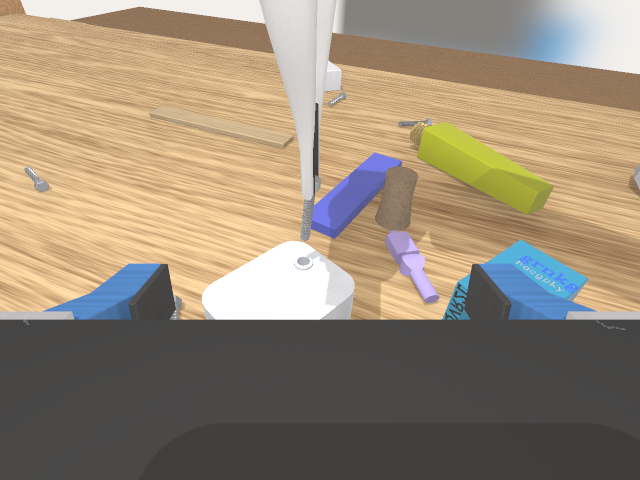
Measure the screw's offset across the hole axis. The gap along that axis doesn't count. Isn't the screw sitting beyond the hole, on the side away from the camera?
Yes

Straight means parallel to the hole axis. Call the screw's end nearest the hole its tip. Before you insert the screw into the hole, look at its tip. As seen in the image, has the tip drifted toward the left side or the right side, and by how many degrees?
The left side, 4.6 degrees

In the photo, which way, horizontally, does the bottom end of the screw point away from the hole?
Left

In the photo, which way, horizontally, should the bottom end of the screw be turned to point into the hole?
Right
